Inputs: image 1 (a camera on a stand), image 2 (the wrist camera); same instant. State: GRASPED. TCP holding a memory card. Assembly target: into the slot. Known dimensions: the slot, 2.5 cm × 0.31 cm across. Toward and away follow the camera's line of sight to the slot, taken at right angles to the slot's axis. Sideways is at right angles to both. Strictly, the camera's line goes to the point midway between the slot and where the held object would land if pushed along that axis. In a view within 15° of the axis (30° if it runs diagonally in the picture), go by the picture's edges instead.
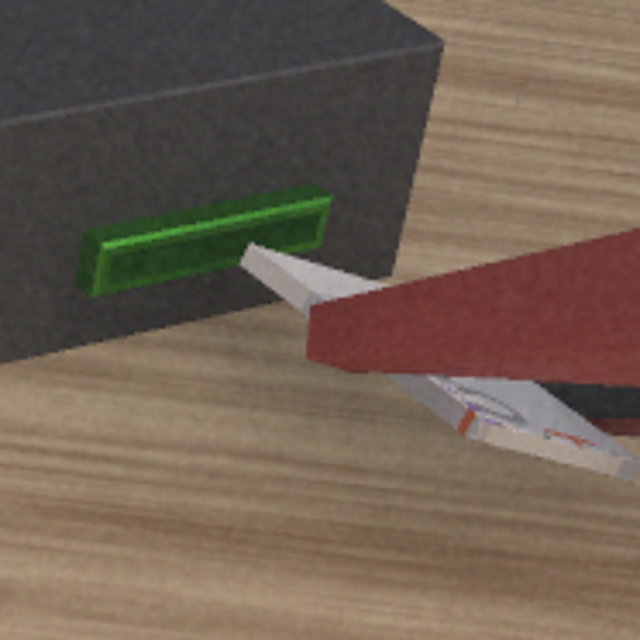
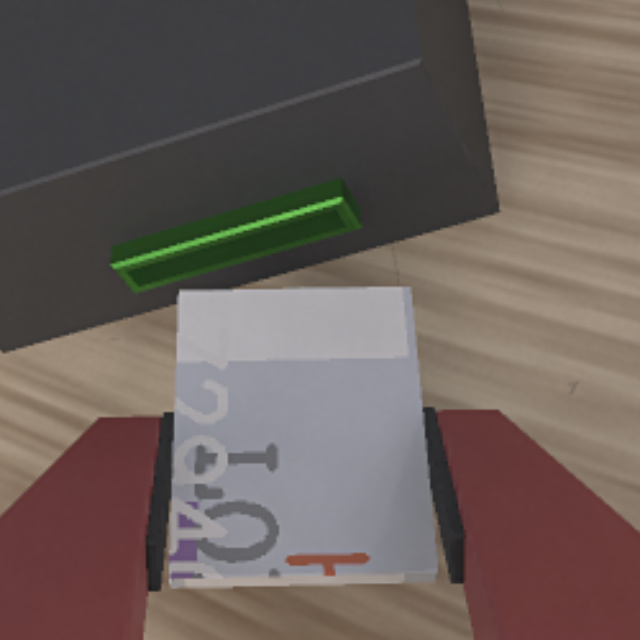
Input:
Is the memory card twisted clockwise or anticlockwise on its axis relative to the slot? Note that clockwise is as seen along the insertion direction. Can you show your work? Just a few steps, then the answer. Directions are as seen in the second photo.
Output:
Across its leading end, its midline runs from (179, 295) to (410, 291)
Matched to the slot, that would run from (190, 322) to (403, 263)
So it's rolled about 23° clockwise
Answer: Clockwise

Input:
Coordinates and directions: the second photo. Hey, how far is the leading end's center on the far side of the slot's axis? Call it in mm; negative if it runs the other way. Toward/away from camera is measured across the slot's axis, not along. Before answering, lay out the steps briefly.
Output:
The second photo: leading end at (294, 293), slot at (234, 249)
The first photo: leading end at (326, 277), slot at (216, 248)
Let g be the gap along the axis, d the offset away from the second photo's camera, and s the offset to the right in the second photo
s ≈ 6.3 mm
In the second photo it looks 4.6 mm out along the axis: 0.78 g + 0.63 d - 0.02 s = 4.6
In the first photo it looks -3.9 mm across the axis (down is positive): 0.97 d - 0.23 s = -3.9
Solving: g = 8.1 mm, d = -2.5 mm
Answer: -2.5

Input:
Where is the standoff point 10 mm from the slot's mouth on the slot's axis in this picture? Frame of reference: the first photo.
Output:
(283, 299)

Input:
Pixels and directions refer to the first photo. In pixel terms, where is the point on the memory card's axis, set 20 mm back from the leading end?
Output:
(468, 383)

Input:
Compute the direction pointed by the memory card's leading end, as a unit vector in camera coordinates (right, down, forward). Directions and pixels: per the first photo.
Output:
[-0.56, -0.45, 0.70]

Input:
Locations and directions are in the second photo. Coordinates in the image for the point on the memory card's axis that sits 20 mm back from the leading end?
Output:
(300, 462)

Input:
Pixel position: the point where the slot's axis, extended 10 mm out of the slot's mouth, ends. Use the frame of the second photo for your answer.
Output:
(234, 324)

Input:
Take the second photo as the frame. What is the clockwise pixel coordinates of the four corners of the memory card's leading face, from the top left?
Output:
(178, 289), (410, 285), (409, 297), (179, 301)

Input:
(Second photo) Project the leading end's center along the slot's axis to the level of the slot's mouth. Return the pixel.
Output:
(292, 233)

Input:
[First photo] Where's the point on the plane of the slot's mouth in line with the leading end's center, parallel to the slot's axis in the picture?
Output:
(272, 237)

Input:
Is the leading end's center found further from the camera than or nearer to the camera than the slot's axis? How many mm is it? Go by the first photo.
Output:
5.6 mm further

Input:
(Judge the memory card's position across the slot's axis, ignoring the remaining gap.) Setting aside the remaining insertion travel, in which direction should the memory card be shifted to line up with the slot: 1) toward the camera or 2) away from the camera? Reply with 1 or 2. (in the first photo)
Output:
1
